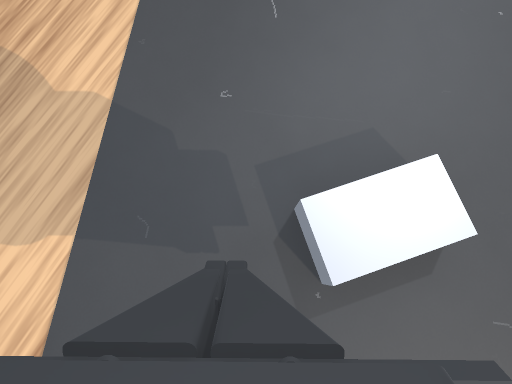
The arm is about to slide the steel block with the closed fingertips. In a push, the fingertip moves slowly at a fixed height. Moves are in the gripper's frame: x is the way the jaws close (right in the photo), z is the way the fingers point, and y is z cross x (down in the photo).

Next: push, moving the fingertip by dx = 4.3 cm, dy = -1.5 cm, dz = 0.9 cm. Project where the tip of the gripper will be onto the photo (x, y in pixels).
(340, 227)

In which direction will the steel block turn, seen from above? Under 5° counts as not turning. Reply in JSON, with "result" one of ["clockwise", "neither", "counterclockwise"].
{"result": "neither"}
